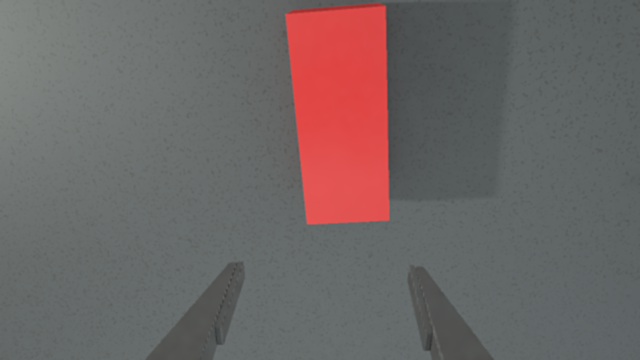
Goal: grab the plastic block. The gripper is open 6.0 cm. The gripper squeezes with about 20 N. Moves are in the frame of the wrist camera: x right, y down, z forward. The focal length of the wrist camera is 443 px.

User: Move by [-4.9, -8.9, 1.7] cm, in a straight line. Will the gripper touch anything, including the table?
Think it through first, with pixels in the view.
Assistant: Path of the gripper's tip: [325, 270] to [204, 42]
Height above the table: 9.9 cm to 4.9 cm
Nothing is in the way.
Answer: No

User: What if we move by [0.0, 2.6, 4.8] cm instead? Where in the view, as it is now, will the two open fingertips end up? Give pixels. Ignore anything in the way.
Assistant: [261, 303] and [387, 306]

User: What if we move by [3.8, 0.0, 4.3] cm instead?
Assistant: [342, 250] and [472, 253]

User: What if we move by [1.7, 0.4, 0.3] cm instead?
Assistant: [290, 277] and [451, 280]

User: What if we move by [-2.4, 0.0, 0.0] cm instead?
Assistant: [180, 269] and [343, 272]

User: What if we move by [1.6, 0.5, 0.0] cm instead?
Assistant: [287, 282] and [450, 286]

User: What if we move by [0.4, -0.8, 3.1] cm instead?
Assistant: [266, 237] and [403, 239]
